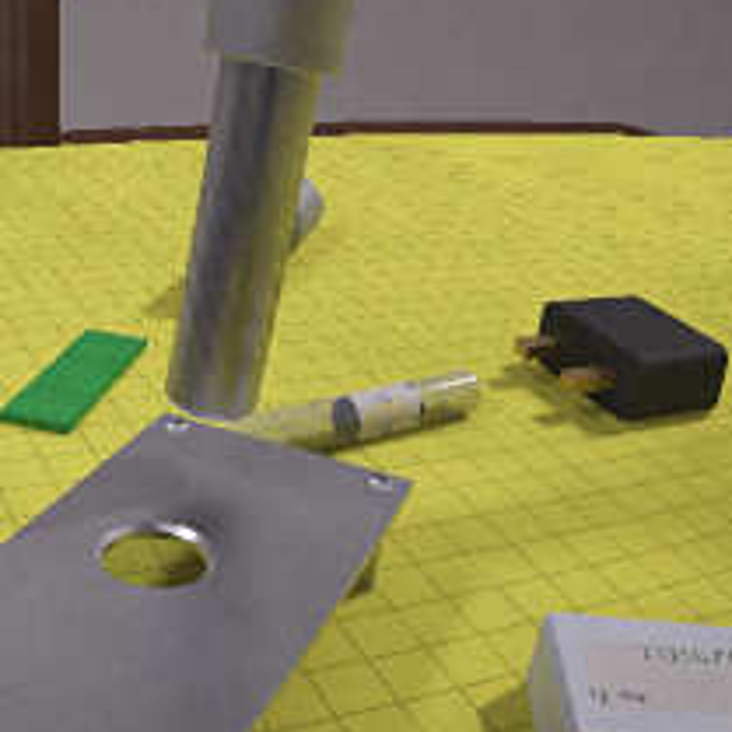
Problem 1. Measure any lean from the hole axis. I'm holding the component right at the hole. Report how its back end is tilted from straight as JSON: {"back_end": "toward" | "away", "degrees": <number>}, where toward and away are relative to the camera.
{"back_end": "away", "degrees": 6}
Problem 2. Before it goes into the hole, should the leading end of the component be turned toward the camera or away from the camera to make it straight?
away
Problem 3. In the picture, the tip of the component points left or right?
left
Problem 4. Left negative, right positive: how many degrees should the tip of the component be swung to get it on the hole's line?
7°
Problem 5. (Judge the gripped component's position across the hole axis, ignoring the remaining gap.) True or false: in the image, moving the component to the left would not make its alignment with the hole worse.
True
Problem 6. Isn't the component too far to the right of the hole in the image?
Yes
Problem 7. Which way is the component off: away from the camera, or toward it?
away
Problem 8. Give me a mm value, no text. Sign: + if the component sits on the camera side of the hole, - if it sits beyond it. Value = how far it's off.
-31.6
